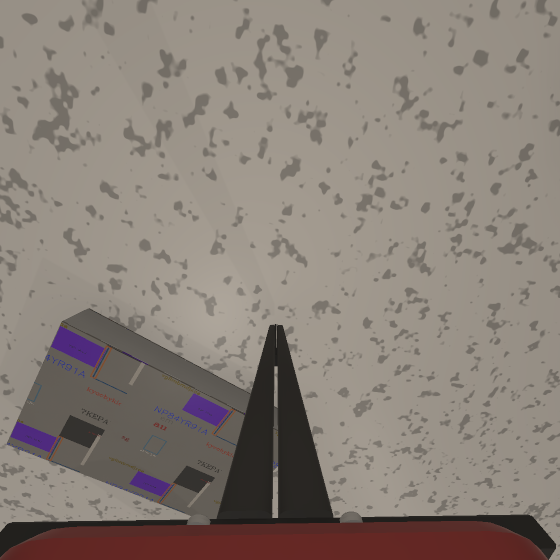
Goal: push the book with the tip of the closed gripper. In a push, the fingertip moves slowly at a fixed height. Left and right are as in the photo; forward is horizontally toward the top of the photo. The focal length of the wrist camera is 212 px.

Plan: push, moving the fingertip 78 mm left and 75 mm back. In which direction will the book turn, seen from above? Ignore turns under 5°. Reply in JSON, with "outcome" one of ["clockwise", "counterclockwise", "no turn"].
{"outcome": "no turn"}

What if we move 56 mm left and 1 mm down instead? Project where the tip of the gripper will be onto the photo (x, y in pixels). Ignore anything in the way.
(199, 329)
